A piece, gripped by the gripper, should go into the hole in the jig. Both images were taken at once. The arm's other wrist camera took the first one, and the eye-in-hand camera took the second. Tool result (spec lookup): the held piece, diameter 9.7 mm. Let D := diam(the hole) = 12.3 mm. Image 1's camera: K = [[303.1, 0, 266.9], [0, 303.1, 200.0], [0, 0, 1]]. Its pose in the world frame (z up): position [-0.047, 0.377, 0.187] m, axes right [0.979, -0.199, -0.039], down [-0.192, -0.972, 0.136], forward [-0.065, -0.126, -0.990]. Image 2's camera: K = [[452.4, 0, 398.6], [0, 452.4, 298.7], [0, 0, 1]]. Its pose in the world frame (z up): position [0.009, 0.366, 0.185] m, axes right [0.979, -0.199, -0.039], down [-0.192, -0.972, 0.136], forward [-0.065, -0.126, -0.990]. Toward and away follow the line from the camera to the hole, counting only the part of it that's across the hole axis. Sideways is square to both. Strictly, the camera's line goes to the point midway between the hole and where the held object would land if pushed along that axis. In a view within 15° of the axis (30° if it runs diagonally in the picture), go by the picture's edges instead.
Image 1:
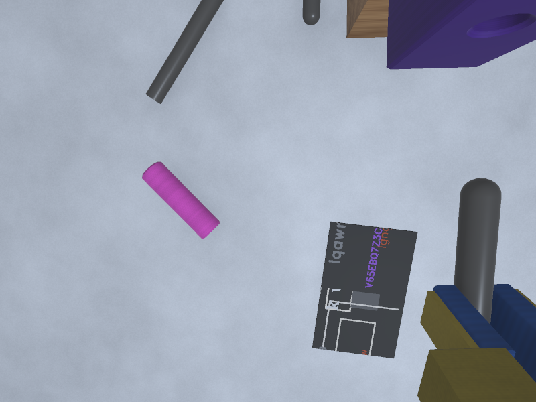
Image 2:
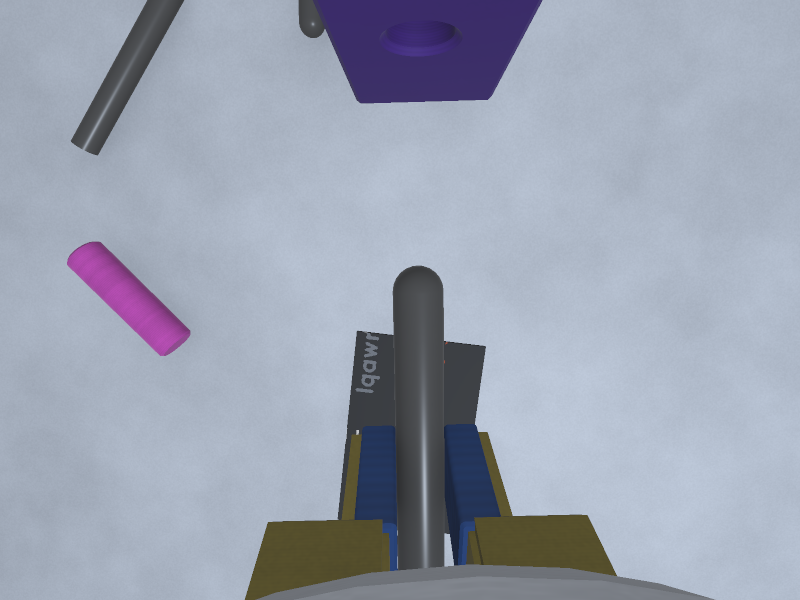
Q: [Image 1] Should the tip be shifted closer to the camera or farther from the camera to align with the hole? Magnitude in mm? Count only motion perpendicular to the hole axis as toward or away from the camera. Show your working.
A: Image 1: tip at [481, 178], hole at [499, 26]
Image 2: tip at [417, 266], hole at [420, 40]
Let g be the gap along the axis, d the offset away from image 1's camera, and s the offset to the right in image 1
s ≈ -1.4 mm
In image 1 it looks 37.9 mm out along the axis: 0.95 g + 0.3 d = 37.9
In image 2 it looks -1.0 mm across the axis (right is positive): 0.54 d + 0.84 s = -1.0
Solving: g = 39.8 mm, d = 0.3 mm
=> 0.3 mm closer
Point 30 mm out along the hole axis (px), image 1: [490, 143]
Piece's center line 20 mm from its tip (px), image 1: [476, 246]
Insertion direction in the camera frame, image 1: [-0.02, -0.99, -0.14]
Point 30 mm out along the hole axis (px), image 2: [422, 214]
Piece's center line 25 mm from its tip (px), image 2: [419, 393]
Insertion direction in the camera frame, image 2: [-0.02, -0.99, -0.14]
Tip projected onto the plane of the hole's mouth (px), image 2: [415, 42]
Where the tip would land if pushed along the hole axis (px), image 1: [493, 28]
